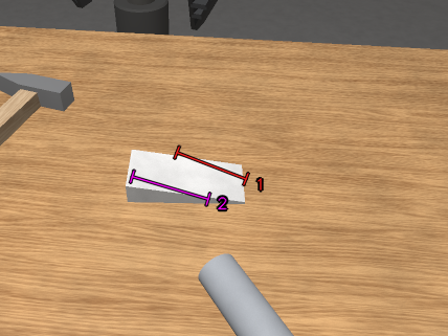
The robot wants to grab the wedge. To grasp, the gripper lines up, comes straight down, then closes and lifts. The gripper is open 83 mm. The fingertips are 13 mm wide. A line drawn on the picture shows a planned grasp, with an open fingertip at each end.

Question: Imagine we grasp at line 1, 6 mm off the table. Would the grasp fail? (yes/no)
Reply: yes
